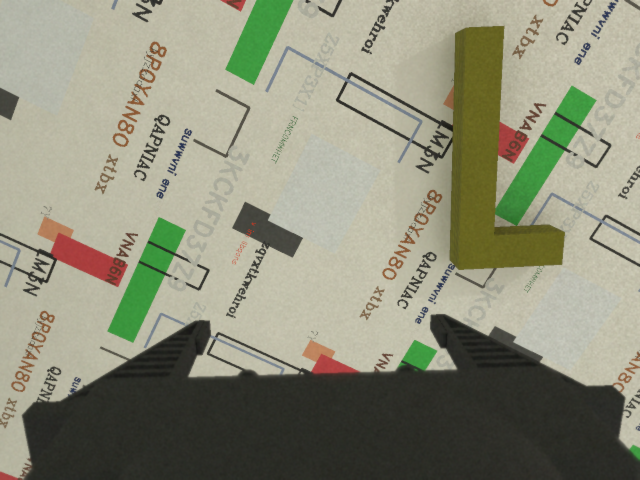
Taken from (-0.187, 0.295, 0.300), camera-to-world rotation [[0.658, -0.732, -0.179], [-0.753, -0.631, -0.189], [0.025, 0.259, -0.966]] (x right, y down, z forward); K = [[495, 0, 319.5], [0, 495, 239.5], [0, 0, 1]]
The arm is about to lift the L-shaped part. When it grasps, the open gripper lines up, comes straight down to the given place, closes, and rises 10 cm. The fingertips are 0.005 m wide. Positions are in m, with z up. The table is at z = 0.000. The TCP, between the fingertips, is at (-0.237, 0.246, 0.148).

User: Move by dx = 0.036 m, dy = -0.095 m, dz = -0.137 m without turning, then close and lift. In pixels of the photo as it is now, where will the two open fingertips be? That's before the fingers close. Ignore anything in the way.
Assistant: (408, 283) and (525, 280)

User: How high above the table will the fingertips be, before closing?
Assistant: 0.011 m

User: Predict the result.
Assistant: The fingers miss it, and close on air.
